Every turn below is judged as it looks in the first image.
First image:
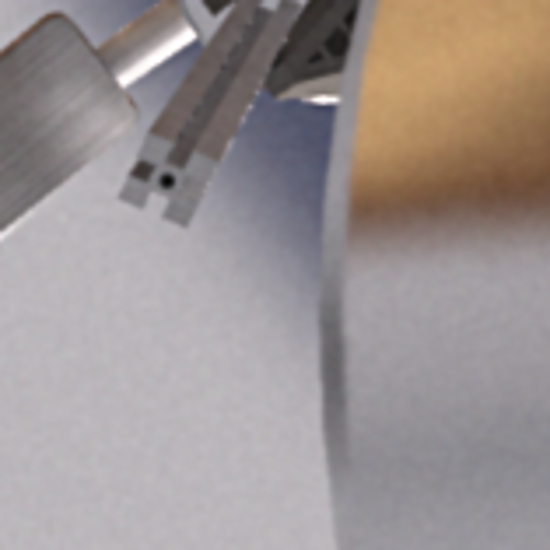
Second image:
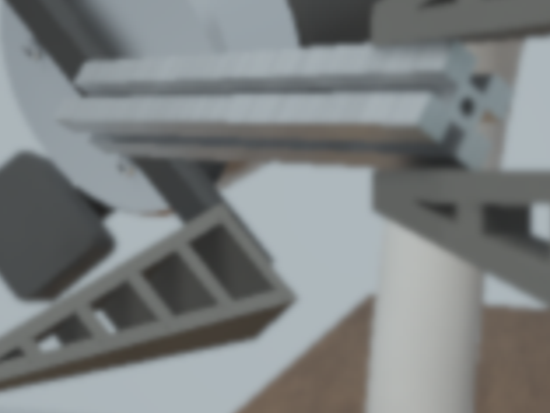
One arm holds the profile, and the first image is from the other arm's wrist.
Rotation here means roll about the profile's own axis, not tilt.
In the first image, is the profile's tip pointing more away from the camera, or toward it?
Toward

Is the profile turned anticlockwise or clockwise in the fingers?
Anticlockwise

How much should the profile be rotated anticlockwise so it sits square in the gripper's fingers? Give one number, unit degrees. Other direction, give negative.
-29.7
